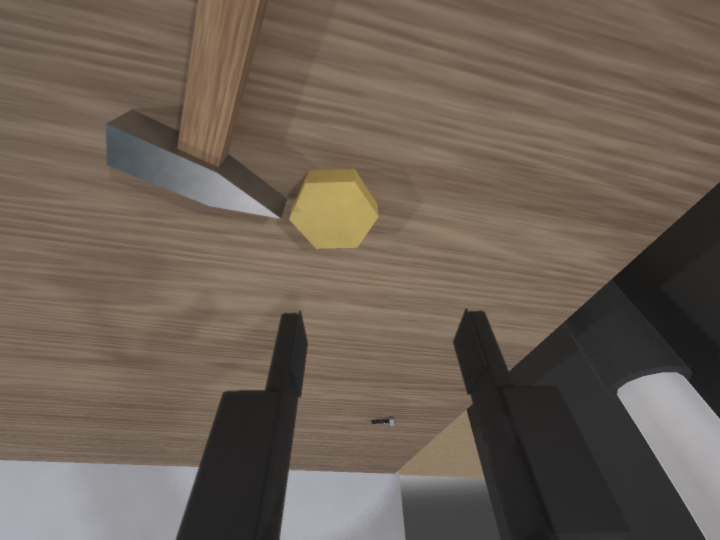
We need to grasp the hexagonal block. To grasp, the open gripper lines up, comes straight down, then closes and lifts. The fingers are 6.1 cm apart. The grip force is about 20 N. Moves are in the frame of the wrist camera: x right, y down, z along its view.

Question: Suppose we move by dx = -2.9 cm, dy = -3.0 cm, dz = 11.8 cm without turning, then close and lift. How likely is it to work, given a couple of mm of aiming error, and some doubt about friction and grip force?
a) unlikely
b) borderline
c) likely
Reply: a

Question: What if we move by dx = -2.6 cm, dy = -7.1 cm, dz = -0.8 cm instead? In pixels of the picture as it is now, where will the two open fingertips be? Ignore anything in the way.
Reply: (231, 138) and (396, 138)

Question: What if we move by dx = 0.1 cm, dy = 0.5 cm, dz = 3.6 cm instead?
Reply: (319, 323) and (438, 322)

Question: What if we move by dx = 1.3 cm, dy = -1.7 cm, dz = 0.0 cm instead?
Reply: (337, 283) and (491, 282)

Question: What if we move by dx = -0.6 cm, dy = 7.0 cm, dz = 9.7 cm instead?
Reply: (321, 399) and (406, 398)
